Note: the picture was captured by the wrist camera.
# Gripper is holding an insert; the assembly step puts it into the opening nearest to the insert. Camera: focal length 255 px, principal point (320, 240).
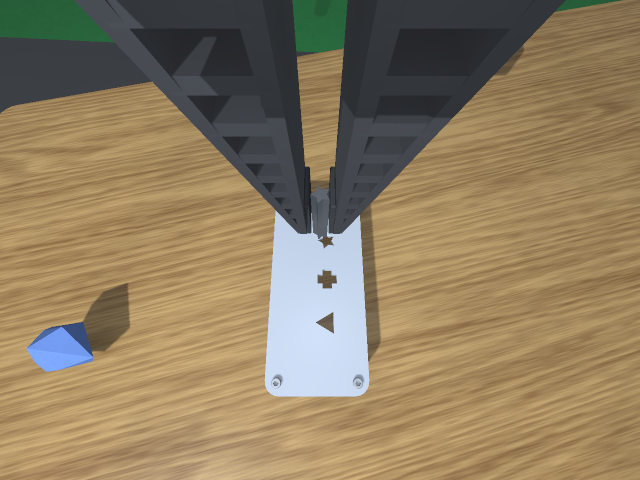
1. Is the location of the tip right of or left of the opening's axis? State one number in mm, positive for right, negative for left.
-3.5
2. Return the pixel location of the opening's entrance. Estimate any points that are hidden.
(326, 239)
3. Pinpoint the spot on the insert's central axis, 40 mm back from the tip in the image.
(321, 194)
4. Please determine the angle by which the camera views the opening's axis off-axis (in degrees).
20 deg
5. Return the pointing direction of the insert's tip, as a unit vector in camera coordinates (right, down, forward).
[0.00, 0.33, 0.94]
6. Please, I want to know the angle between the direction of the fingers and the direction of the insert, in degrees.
0 deg
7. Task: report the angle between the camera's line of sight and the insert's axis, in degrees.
21 deg
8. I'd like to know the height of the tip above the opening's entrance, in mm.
10.8 mm
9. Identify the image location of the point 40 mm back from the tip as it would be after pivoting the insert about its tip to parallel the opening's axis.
(321, 194)
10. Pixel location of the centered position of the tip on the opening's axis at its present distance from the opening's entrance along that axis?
(327, 233)
